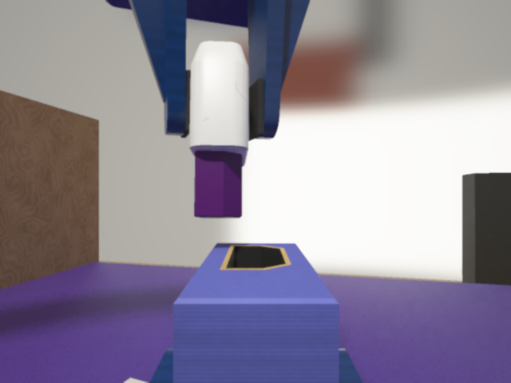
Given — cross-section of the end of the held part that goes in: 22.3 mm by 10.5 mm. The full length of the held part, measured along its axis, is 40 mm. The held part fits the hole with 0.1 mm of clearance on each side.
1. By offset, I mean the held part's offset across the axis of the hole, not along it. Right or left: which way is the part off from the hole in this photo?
It's off to the left.
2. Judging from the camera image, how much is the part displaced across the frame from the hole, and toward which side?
8 mm toward the left
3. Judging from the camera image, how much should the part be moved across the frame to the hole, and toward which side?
8 mm toward the right
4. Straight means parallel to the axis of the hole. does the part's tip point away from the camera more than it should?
no
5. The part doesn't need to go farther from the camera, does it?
No, it doesn't.
